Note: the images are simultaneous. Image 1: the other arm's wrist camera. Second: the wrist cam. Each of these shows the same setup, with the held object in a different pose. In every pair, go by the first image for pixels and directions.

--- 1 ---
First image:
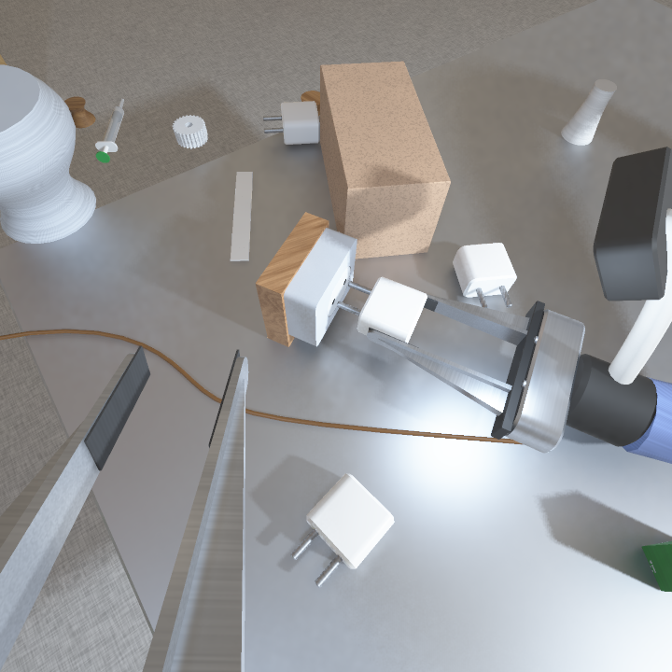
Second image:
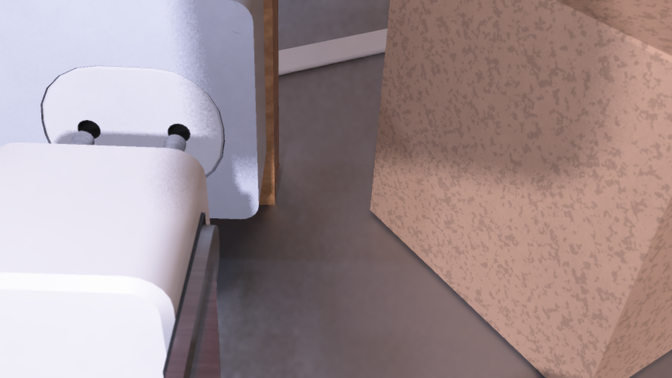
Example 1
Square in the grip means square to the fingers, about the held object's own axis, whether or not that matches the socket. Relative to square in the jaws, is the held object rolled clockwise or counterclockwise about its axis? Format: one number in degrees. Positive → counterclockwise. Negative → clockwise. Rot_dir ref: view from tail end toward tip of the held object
0.0

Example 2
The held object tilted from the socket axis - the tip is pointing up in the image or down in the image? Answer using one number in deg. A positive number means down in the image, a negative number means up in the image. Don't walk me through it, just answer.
0.0

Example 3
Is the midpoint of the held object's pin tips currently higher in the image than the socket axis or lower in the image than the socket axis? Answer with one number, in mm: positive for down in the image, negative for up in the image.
0
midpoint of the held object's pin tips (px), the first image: [343, 293]
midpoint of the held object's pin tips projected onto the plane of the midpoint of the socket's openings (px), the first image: [339, 291]
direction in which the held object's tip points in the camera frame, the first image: [-0.90, -0.39, 0.18]

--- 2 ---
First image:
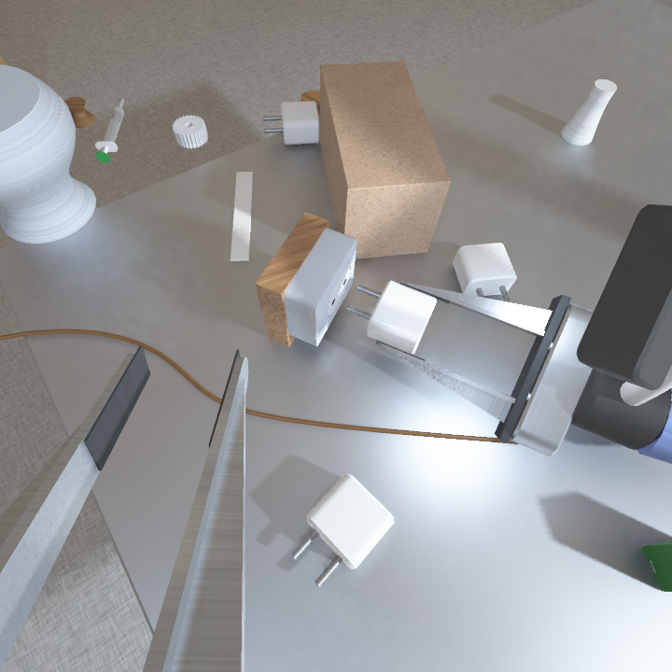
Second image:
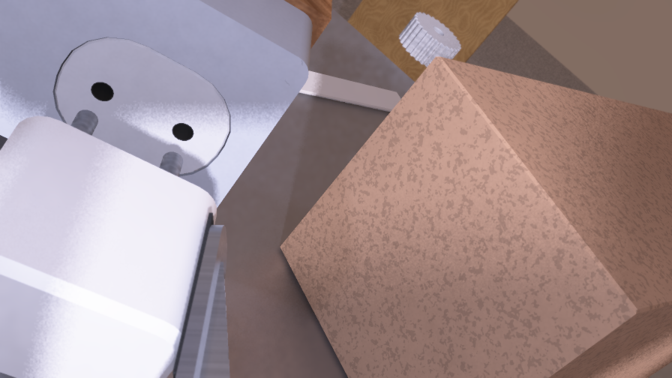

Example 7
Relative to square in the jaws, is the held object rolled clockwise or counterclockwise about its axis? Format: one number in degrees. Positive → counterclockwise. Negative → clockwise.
-30.3

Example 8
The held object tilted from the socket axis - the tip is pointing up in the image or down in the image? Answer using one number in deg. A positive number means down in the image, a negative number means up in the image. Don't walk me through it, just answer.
0.0

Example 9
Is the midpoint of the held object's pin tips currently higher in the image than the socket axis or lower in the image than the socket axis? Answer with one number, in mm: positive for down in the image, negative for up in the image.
0
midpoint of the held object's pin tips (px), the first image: [352, 297]
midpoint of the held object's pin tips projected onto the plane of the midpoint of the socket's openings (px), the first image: [339, 291]
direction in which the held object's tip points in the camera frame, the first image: [-0.90, -0.39, 0.18]

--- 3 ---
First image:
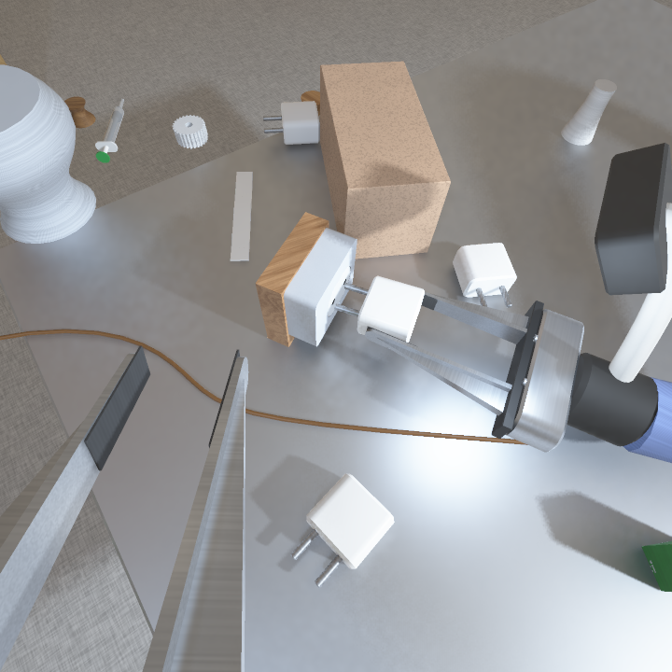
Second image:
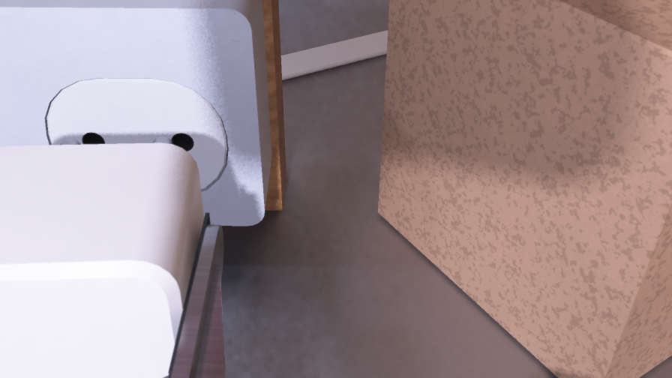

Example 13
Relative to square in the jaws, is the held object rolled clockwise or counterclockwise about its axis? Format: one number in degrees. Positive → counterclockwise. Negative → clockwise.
1.5

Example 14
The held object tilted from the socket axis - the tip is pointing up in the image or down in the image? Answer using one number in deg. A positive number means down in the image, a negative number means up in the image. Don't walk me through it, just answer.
5.0

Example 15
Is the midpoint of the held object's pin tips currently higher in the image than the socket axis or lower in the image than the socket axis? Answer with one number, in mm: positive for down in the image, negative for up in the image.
2
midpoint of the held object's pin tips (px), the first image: [340, 296]
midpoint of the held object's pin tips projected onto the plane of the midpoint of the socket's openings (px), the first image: [337, 294]
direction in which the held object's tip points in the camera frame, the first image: [-0.93, -0.30, 0.19]
